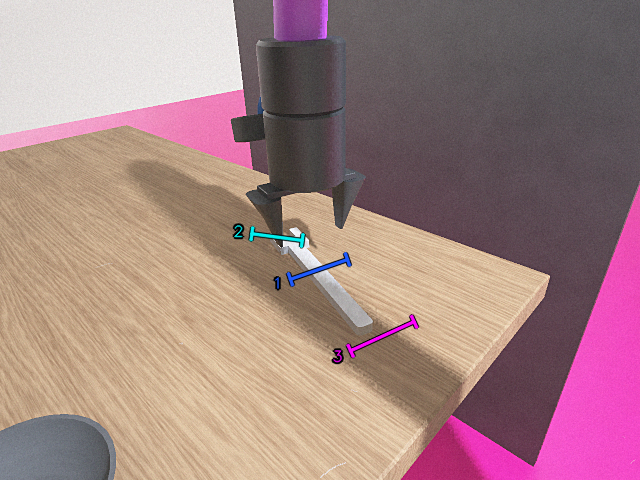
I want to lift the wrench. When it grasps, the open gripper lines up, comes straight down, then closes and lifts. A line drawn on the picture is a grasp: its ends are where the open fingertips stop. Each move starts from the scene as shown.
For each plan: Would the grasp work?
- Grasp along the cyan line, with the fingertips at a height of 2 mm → No.
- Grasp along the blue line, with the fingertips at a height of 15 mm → No.
